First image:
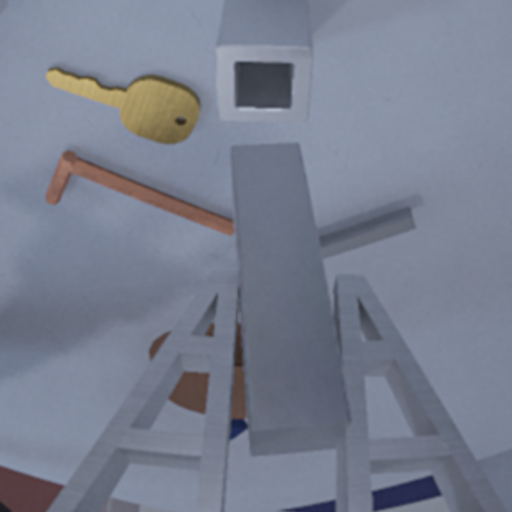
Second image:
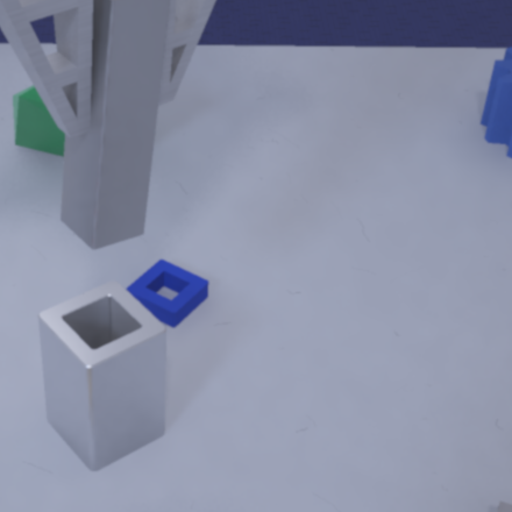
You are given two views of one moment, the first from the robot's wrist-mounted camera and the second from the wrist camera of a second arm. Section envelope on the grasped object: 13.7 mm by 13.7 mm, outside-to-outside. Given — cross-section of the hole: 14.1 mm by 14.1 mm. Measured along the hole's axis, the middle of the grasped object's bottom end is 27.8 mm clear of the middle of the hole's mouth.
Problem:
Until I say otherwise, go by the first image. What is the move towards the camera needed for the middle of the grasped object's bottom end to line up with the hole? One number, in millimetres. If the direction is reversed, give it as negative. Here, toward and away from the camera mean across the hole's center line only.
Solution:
+0.1
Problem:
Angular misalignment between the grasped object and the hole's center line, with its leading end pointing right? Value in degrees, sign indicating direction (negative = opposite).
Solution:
-7
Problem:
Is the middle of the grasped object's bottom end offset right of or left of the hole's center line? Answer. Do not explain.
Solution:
right
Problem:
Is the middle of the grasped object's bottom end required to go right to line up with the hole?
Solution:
no
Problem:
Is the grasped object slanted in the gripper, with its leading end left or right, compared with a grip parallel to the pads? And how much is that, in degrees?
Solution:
left, 7°
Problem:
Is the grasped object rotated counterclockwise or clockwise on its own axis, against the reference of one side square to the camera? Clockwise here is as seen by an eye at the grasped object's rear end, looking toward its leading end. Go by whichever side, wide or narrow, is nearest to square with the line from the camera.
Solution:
clockwise
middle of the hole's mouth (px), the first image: (263, 86)
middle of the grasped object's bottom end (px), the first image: (264, 168)
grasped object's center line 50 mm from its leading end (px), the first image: (294, 406)
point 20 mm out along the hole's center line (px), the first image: (261, 142)
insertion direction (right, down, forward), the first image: [0.06, -0.68, 0.73]
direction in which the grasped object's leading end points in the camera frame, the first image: [-0.06, -0.68, 0.73]
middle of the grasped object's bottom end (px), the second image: (102, 226)
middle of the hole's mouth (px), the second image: (101, 321)
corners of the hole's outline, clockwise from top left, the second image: (60, 316), (110, 294), (143, 326), (93, 350)
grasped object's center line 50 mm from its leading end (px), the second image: (120, 10)
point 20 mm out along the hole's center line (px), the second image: (99, 255)
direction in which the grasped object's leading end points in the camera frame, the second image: [-0.10, 0.79, 0.61]
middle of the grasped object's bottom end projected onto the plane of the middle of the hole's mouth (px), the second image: (105, 320)
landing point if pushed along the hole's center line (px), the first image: (267, 87)
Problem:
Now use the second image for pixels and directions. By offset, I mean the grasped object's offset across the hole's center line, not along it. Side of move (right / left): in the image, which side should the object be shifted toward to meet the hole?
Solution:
Left
